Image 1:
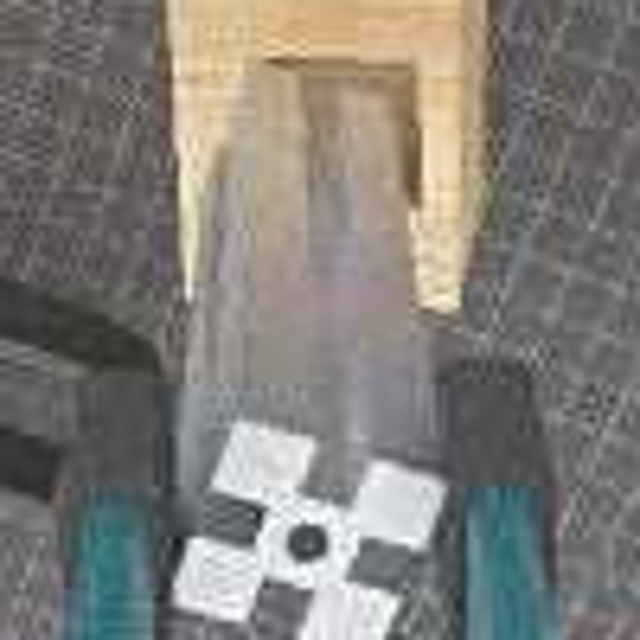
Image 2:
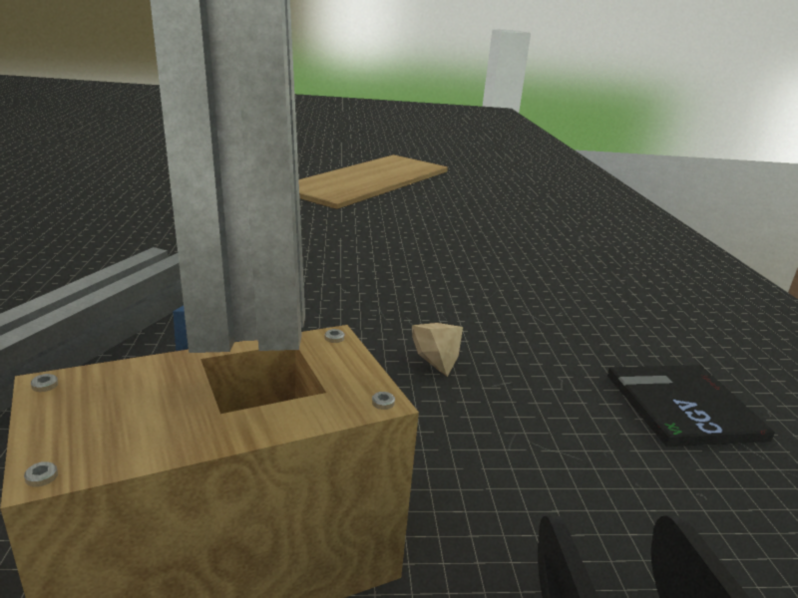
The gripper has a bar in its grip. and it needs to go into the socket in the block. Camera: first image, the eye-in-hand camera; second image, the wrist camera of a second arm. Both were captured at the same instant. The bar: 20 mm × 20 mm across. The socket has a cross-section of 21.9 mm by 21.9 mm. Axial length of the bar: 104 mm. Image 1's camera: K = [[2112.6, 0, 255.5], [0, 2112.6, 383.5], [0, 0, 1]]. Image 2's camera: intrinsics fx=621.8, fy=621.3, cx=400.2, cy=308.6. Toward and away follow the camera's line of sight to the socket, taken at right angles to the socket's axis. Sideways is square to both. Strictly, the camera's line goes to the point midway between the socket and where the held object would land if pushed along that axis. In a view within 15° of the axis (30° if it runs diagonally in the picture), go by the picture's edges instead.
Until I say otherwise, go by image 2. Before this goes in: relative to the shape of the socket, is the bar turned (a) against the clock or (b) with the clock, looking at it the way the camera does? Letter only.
b
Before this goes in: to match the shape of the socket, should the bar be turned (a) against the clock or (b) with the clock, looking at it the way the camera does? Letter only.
a
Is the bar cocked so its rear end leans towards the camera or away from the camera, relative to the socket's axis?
away
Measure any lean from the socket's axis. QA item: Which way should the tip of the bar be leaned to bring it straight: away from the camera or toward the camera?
The tip should be leaned 9.6° away from the camera.
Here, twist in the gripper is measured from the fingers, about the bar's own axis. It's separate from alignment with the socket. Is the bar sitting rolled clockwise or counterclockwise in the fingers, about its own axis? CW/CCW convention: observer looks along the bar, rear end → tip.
clockwise
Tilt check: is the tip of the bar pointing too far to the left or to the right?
right
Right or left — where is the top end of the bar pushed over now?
It is pushed over to the left.
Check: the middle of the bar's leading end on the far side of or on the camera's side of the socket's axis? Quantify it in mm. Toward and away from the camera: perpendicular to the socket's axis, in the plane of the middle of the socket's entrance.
camera's side, 5.2 mm
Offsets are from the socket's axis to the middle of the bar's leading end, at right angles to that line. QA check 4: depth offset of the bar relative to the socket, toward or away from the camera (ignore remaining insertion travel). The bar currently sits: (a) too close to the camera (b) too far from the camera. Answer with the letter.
a
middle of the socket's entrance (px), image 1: (342, 134)
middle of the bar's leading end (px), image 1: (294, 147)
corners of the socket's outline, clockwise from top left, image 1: (262, 57), (420, 60), (421, 209), (268, 205)
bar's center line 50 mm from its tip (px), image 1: (299, 298)
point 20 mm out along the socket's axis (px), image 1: (321, 185)
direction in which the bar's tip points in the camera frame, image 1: [0.00, -0.44, 0.90]
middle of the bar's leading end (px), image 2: (251, 333)
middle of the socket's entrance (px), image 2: (261, 375)
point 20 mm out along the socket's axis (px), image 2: (259, 291)
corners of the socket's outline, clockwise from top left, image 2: (200, 358), (295, 343), (326, 392), (220, 414)
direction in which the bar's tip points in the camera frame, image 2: [0.00, 0.95, 0.30]
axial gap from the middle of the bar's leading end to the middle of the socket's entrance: 13.4 mm
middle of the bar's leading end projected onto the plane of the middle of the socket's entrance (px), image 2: (254, 389)
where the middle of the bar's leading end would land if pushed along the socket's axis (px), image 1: (309, 114)
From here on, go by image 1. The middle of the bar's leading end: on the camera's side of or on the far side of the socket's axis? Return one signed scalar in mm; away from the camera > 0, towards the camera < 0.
-0.7
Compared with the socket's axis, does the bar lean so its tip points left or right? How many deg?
left, 9.0°
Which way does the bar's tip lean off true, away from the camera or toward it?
Away
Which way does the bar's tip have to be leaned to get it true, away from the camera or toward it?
Toward
